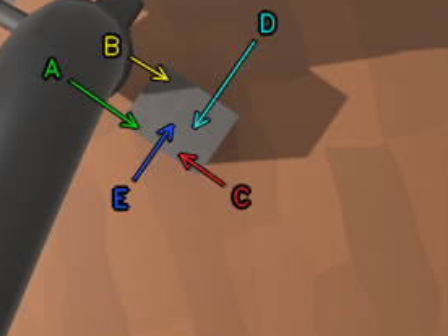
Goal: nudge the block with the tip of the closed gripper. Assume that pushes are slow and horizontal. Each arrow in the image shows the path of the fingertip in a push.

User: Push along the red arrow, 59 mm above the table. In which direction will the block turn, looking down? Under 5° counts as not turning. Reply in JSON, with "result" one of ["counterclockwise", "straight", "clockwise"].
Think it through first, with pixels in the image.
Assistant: The push goes from (223, 184) to (181, 155).
In the image, it goes mostly left.
The center of mass is at (179, 116).
The push's line passes below the center of mass.
Pushing left, below the center of mass, turns it clockwise.
Answer: {"result": "clockwise"}
